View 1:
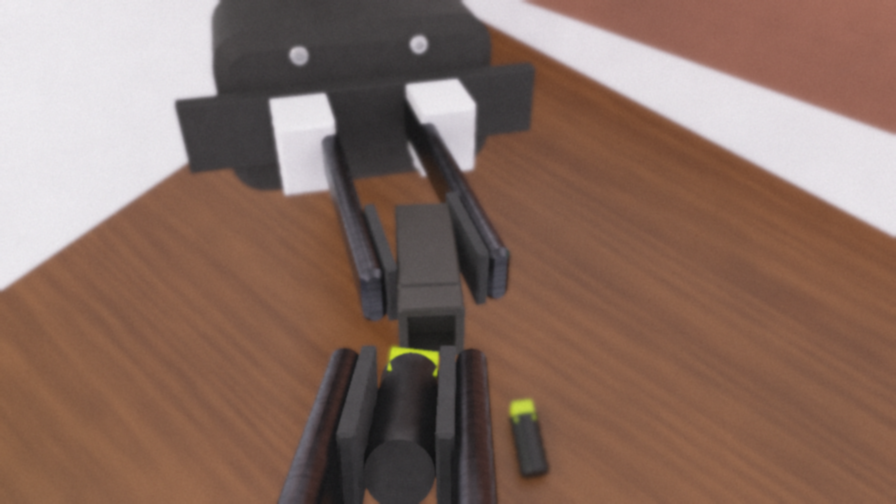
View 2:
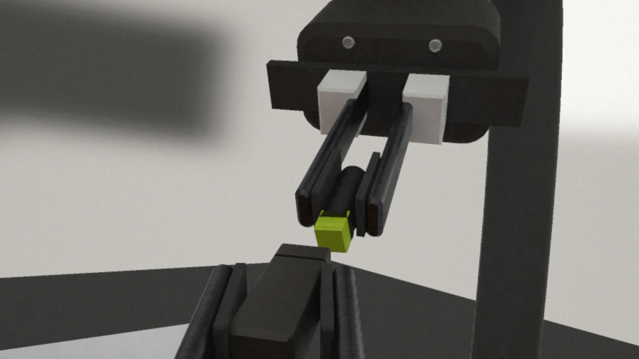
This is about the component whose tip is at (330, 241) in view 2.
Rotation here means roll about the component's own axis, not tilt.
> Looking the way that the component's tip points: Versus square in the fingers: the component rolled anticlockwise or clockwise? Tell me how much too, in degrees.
7° clockwise
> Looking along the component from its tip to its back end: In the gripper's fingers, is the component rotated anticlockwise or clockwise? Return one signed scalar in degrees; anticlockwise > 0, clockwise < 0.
+7
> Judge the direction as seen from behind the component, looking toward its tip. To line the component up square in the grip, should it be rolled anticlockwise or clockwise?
anticlockwise
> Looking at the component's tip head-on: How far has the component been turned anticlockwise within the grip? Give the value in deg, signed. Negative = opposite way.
+7
